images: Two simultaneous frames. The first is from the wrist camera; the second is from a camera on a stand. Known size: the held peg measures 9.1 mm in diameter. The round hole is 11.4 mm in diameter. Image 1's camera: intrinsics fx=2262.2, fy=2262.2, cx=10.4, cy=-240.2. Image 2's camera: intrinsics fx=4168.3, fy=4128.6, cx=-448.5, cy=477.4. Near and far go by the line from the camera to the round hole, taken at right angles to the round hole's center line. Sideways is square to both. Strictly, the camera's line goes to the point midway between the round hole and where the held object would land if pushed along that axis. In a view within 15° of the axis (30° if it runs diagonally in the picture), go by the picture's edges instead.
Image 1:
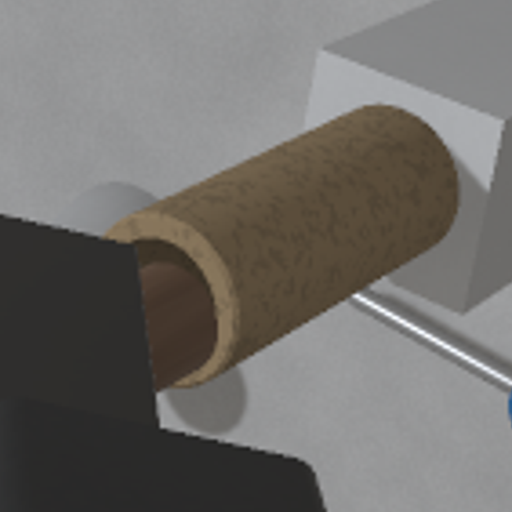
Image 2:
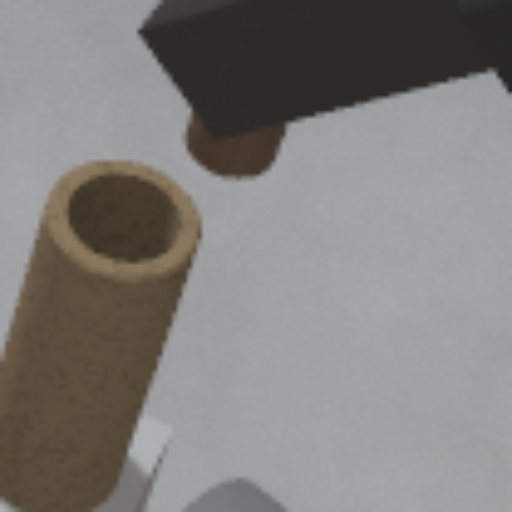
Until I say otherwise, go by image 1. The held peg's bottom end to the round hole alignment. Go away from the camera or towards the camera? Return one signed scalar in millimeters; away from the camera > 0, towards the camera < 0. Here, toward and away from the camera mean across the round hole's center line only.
9
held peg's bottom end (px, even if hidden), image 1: (179,313)
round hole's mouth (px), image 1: (160,301)
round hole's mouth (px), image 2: (124,217)
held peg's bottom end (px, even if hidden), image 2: (228,151)
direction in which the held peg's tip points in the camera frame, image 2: [-0.09, 0.58, 0.81]
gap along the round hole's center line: 9 mm
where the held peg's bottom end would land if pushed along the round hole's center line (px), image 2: (208,209)
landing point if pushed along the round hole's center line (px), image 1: (238,281)
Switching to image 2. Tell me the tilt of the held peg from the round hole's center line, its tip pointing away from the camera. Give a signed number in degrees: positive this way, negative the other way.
-0.2
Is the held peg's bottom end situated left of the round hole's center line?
no
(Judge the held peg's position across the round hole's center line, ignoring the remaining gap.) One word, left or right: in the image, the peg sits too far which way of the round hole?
right
